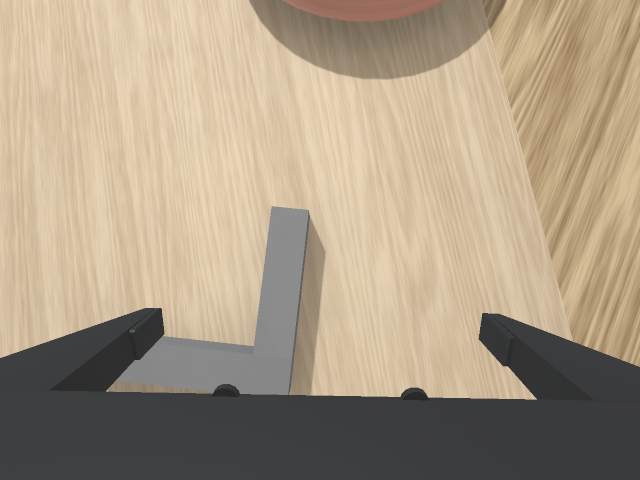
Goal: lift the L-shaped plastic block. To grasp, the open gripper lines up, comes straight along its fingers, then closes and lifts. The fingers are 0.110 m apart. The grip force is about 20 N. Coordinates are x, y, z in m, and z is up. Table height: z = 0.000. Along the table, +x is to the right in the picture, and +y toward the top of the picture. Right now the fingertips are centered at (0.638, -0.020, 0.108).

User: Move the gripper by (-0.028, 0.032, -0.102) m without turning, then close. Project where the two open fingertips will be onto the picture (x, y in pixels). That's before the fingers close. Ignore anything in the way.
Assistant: (201, 251) and (359, 254)

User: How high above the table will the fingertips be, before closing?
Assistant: 0.006 m

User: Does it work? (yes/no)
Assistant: yes
